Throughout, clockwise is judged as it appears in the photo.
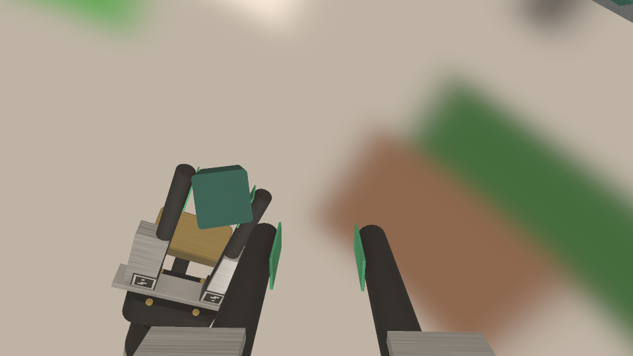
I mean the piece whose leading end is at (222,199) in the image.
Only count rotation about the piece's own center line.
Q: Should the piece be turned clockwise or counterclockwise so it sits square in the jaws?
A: clockwise

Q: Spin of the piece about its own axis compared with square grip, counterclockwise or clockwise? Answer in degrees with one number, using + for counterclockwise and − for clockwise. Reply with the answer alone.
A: 26
